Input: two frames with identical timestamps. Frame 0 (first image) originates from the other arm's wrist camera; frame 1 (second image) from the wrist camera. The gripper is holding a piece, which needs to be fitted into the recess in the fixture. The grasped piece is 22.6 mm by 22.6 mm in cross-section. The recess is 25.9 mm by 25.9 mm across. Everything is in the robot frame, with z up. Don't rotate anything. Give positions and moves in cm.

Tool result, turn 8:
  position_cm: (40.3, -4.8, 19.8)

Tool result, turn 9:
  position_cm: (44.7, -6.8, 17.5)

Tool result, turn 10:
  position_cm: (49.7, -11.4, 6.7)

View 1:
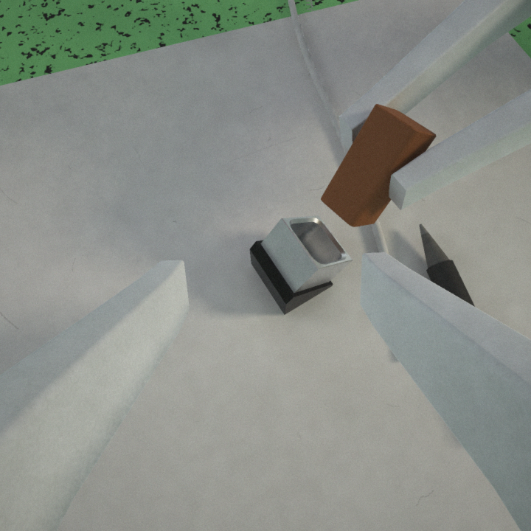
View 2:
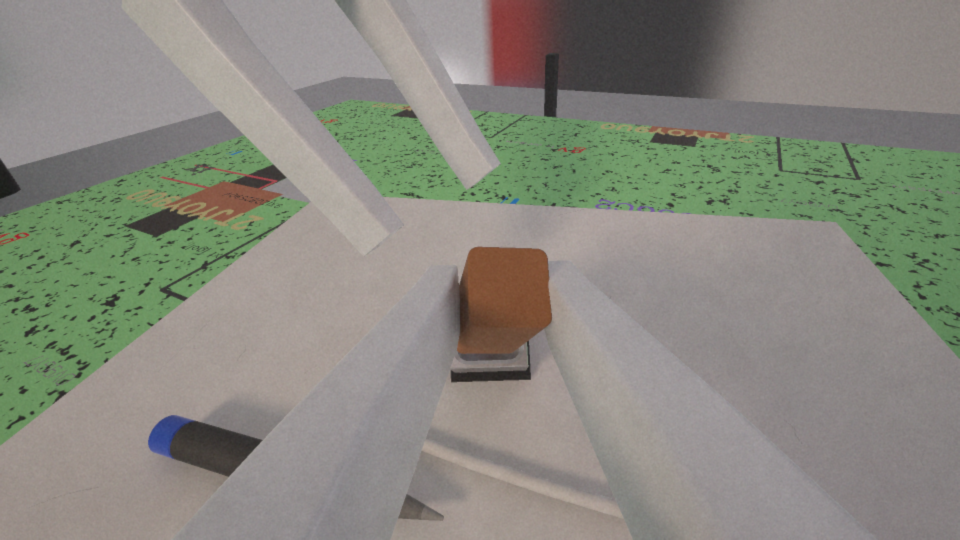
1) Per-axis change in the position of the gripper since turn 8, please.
(9.4, -6.6, -13.1)

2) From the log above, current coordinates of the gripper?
(49.7, -11.4, 6.7)

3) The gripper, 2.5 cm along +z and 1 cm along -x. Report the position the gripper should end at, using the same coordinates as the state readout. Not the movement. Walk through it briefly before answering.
Now at (49.7, -11.4, 6.7)
Move by (-1.0, 0.0, 2.5)
x: 49.7 - 1.0 = 48.7
y: -11.4 + 0.0 = -11.4
z: 6.7 + 2.5 = 9.2
Answer: (48.7, -11.4, 9.2)
